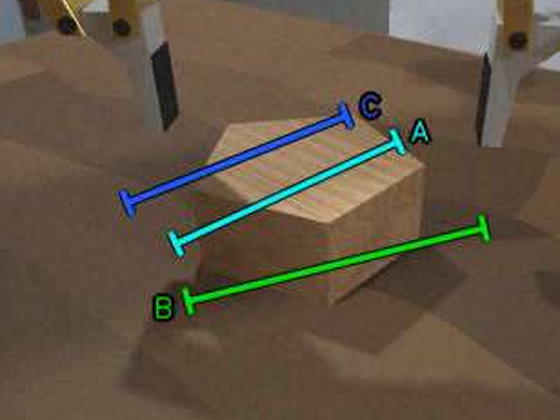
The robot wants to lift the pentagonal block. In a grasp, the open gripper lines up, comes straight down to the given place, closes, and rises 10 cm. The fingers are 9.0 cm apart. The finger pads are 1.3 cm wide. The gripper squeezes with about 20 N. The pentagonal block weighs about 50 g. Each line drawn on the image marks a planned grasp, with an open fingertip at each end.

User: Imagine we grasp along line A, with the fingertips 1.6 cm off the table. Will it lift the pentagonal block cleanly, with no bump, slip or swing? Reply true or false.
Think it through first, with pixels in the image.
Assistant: Open fingertips: (176, 243) and (397, 141)
Way in: clear.
The fingers overlap it by 1.2 cm from their tips.
Width at the pads: 6.6 cm
Once gripped, the pads press on it about 5° from head-on.
Weight: about 50 g
Center of mass: (307, 198), 0.4 cm horizontally from the middle of where it's gripped
The pads can hold that.
Answer: true
